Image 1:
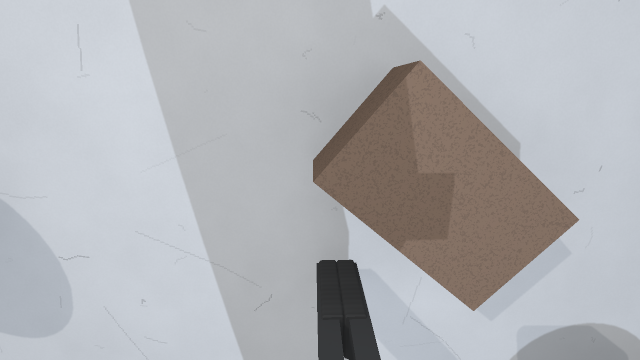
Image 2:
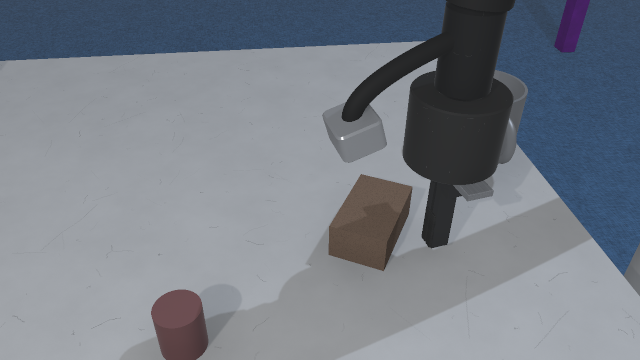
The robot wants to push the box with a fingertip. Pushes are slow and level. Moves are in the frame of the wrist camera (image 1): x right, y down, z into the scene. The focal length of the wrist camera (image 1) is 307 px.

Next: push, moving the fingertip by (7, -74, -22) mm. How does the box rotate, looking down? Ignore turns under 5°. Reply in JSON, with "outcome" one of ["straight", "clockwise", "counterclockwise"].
{"outcome": "clockwise"}

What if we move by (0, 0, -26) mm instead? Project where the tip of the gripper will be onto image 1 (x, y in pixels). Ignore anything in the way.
(339, 299)

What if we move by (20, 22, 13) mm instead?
(375, 312)
